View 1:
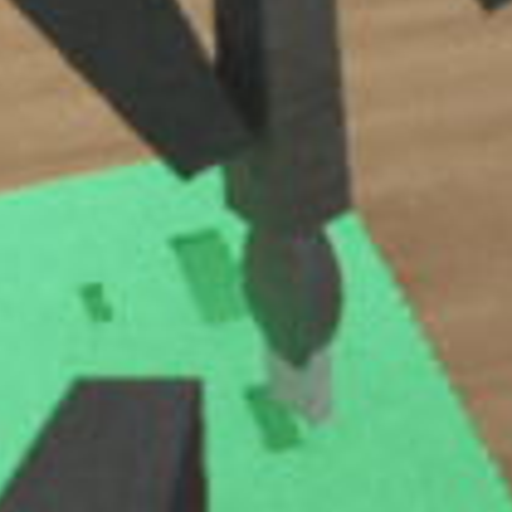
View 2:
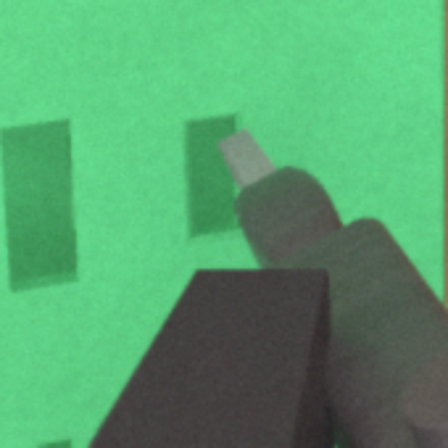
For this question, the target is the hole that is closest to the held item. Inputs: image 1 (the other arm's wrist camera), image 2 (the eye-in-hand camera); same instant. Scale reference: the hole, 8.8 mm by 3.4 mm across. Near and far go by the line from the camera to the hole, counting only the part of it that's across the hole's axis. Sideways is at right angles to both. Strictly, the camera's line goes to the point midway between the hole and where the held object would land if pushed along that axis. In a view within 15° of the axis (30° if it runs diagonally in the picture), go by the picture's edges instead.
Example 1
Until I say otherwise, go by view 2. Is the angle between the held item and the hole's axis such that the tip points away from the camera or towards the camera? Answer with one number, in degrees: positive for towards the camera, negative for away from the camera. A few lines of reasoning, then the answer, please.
Tip at x=251, y=179
30 mm back along its center line: x=374, y=354
If it were straight, that would be at x=377, y=391
The difference has a component of 32.0 px towards the camera
At about 14.32 px/mm, that's 32.0 / 14.32 = 2.2 mm
Its tail end leans asin(2.2 / 30) = 4° that way, so its tip points away from the camera
Answer: -4
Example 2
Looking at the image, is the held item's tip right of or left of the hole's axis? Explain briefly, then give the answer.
Tip at x=251, y=179, hole at x=215, y=179
Gap along the axis ≈ 0.5 mm
Pushed straight in, it lands at x=250, y=176
Its miss has a component of 31.9 px right
Scale that way ≈ 14.39 px/mm
Offset = 31.9 / 14.39 = 2.2 mm
Answer: right
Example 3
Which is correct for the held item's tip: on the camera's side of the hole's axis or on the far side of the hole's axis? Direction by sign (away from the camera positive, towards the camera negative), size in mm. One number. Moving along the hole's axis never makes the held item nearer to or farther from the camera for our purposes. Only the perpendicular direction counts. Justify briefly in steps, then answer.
View 2: tip at x=251, y=179, hole at x=215, y=179
View 1: tip at x=300, y=406, hole at x=274, y=415
Let g be the gap along the axis, d the offset away from view 2's camera, and s the offset to the right in view 2
s ≈ 2.2 mm
In view 2 it looks 1.3 mm out along the axis: 0.47 g + 0.88 d - 0.01 s = 1.3
In view 1 it looks 0.7 mm out along the axis: 0.72 g - 0.53 d + 0.45 s = 0.7
Solving: g = 0.5 mm, d = 1.2 mm
Answer: +1.2
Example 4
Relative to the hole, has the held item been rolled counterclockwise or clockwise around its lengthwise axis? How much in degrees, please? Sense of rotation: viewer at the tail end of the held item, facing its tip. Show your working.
Across its tip, its midline runs from x=237, y=186 to x=266, y=171
Matched to the hole, that would run from x=236, y=181 to x=267, y=176
So it's rolled about 21° counterclockwise
Answer: 21 degrees counterclockwise
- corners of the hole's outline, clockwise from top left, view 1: x=244, y=388, x=277, y=380, x=305, y=442, x=271, y=451
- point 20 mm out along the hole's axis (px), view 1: x=267, y=253
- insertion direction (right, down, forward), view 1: [-0.01, 0.85, 0.52]
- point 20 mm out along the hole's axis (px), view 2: x=288, y=312
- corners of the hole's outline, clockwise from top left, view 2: x=189, y=125, x=236, y=118, x=240, y=232, x=193, y=239
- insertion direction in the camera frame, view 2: [-0.36, -0.27, 0.89]
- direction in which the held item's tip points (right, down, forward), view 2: [-0.36, -0.19, 0.91]
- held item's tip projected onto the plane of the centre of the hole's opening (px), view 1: x=300, y=410
